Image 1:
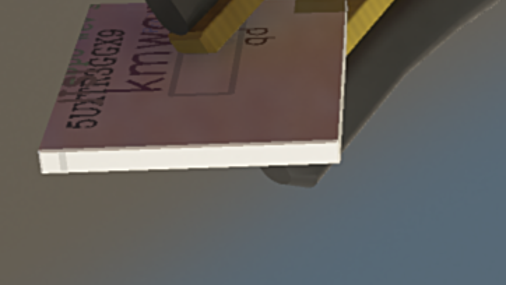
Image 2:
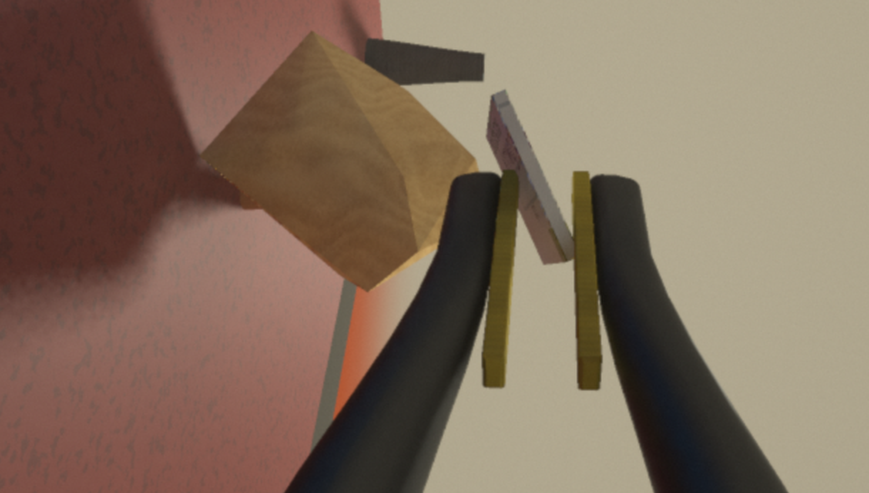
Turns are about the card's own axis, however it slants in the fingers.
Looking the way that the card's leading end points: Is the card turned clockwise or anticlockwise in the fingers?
anticlockwise
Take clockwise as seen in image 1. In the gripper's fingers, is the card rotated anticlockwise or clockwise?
clockwise
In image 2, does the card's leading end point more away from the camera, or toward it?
away
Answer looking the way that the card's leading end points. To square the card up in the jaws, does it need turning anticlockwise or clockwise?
clockwise
